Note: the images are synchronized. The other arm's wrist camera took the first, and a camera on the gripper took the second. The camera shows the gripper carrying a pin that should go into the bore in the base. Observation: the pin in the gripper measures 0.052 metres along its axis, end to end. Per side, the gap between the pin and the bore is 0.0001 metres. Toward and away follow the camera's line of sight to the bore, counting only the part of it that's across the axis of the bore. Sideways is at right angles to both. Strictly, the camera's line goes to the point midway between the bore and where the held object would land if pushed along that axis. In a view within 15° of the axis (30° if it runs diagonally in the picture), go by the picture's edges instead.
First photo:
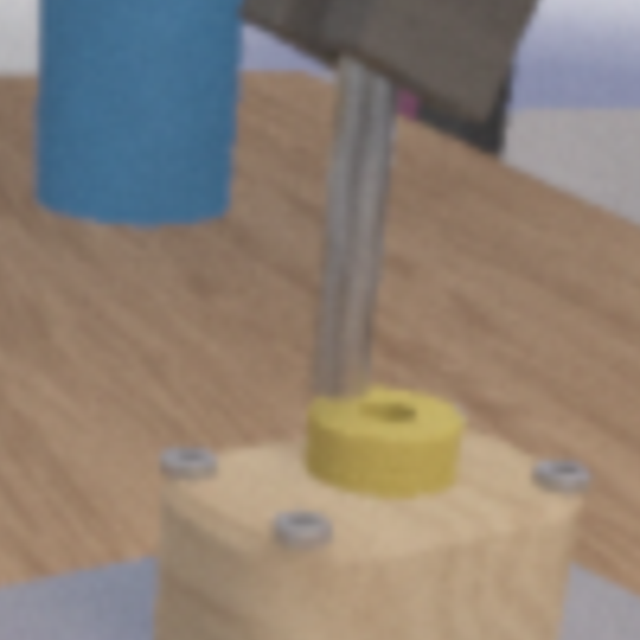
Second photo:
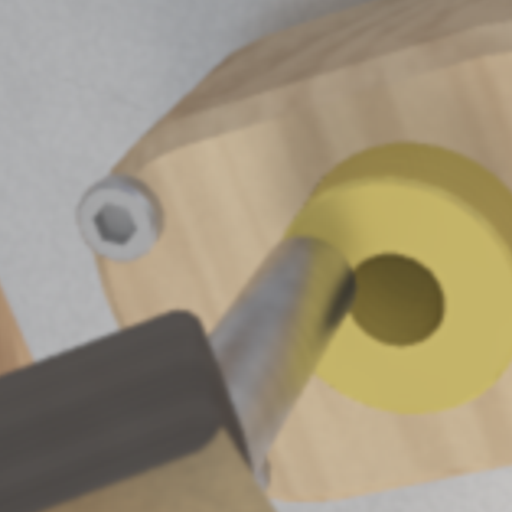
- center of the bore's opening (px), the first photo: (386, 411)
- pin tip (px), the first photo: (337, 390)
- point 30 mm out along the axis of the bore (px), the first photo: (417, 141)
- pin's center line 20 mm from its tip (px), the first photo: (355, 213)
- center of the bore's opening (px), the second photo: (394, 300)
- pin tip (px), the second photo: (308, 282)
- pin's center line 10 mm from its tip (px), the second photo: (265, 347)
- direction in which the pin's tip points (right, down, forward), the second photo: [0.31, -0.29, 0.91]
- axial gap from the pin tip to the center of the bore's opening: 2.0 mm
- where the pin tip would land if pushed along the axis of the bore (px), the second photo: (316, 269)
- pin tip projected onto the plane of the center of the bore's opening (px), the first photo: (336, 407)
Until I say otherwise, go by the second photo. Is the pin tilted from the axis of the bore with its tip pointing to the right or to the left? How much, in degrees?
0.0 deg
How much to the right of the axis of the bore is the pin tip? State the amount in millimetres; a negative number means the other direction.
-5.7
